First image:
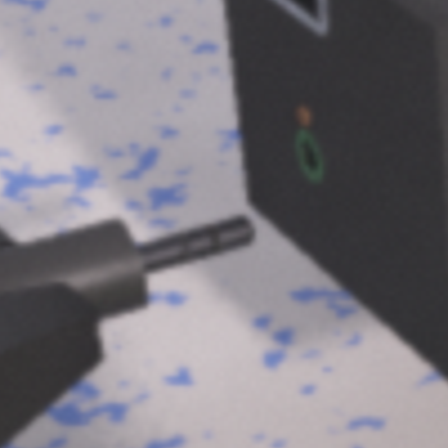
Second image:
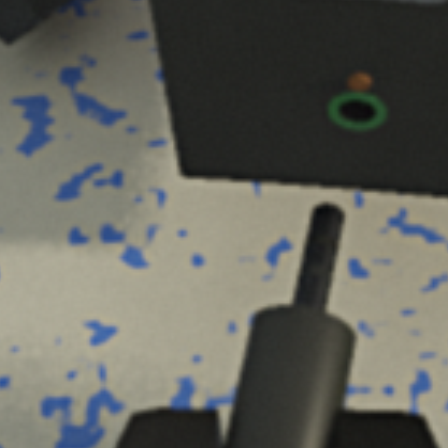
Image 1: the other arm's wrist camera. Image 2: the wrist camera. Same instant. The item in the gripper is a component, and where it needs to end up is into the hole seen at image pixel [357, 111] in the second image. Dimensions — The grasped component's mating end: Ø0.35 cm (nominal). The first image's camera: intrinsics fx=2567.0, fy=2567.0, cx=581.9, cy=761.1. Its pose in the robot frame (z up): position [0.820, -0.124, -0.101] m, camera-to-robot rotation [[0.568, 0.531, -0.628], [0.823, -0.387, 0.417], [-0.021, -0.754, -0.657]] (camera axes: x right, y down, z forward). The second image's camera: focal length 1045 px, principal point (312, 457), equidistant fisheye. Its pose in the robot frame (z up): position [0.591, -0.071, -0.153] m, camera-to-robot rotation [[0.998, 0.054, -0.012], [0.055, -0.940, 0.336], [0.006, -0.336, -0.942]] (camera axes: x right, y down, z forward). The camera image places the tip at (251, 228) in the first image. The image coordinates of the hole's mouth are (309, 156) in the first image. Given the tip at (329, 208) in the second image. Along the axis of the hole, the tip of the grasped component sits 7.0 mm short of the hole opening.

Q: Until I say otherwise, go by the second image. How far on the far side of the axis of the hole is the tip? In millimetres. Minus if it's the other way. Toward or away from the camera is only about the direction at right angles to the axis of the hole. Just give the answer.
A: +7.6
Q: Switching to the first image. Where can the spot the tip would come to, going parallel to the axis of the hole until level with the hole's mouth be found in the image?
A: (307, 210)
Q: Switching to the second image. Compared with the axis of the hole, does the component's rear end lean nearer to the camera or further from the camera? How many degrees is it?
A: further, 1°
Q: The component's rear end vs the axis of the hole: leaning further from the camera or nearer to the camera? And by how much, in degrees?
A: further, 1°
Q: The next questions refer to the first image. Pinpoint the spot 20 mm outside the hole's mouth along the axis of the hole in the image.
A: (142, 207)
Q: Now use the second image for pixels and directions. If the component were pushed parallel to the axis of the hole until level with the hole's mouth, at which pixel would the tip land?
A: (335, 154)
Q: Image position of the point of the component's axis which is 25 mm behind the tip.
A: (282, 436)
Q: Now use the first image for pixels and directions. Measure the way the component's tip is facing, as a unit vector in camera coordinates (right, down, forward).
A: [0.89, -0.33, 0.32]
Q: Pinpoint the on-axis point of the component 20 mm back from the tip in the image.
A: (79, 277)
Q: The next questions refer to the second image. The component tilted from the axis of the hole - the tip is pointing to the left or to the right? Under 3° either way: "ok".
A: right
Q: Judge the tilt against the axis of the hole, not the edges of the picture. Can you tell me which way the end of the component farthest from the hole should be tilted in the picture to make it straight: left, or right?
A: Right
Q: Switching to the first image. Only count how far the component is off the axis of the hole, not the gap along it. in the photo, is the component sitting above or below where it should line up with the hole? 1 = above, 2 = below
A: 2
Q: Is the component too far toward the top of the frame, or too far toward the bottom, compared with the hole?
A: Too far toward the bottom
